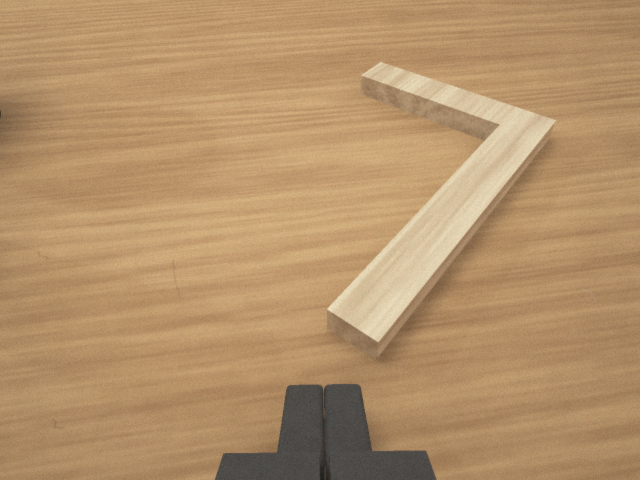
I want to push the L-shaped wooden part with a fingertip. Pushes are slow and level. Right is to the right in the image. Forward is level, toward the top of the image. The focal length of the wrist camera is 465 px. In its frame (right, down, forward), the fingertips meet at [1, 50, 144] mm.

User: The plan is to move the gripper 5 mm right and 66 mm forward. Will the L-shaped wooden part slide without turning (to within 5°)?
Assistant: No.
